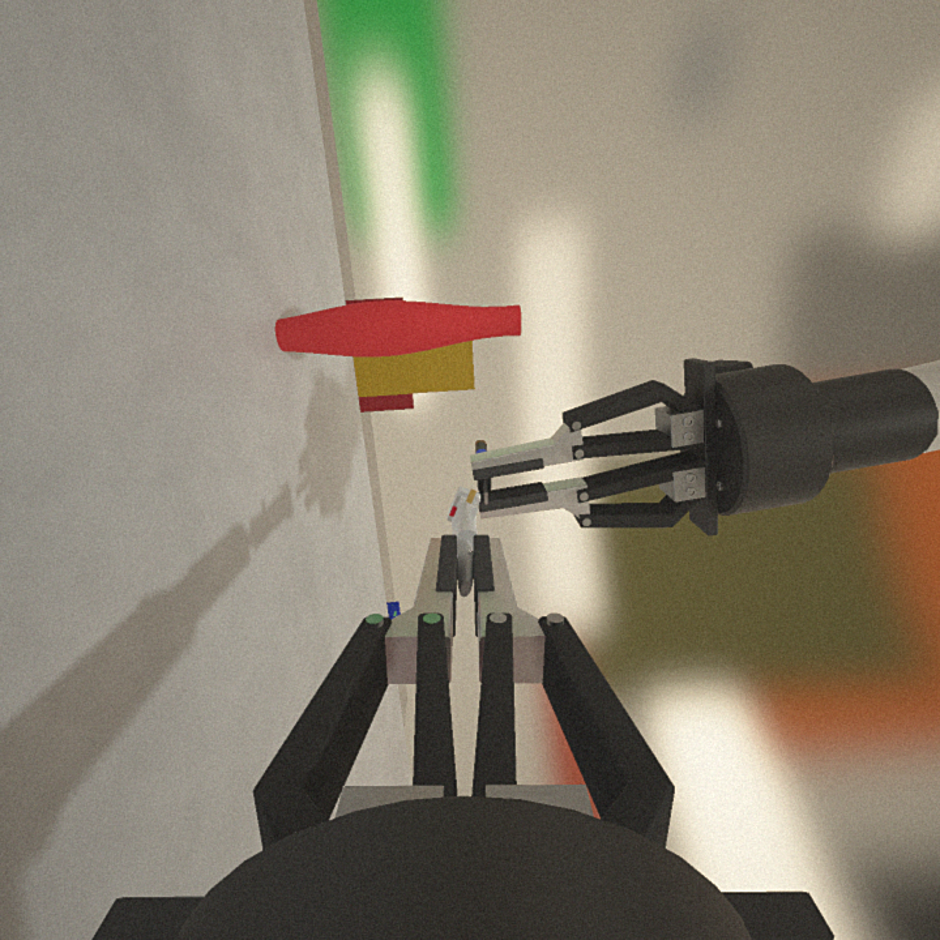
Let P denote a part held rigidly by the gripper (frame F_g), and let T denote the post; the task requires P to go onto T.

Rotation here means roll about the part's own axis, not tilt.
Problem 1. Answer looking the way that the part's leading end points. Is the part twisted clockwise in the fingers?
yes
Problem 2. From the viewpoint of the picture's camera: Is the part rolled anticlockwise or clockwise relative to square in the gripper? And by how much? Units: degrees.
22° clockwise
